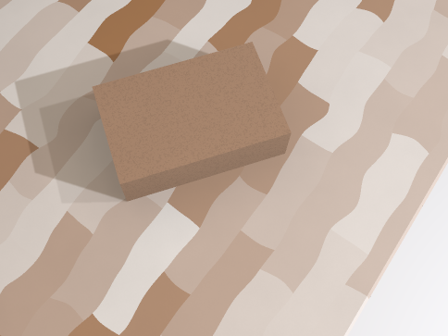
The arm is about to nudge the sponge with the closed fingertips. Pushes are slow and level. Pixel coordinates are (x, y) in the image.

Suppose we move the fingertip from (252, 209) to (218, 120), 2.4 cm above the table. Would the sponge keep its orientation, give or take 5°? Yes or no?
No
